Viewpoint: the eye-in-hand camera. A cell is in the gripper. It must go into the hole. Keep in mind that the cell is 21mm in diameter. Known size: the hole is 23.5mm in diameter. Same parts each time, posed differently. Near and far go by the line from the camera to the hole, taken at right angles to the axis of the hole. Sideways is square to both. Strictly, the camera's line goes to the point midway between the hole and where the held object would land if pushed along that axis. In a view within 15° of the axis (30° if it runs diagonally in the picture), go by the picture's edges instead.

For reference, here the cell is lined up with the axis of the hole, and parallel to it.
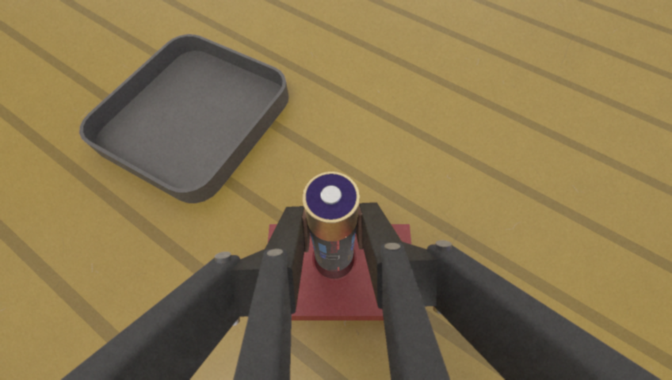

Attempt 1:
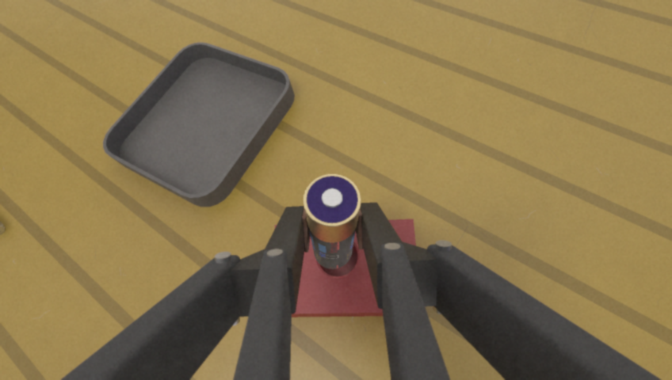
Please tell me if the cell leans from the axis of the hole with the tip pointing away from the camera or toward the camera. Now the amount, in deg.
4° away
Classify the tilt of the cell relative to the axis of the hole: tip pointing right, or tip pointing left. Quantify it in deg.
7° left
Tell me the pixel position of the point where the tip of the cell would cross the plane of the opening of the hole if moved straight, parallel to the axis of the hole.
[335, 255]
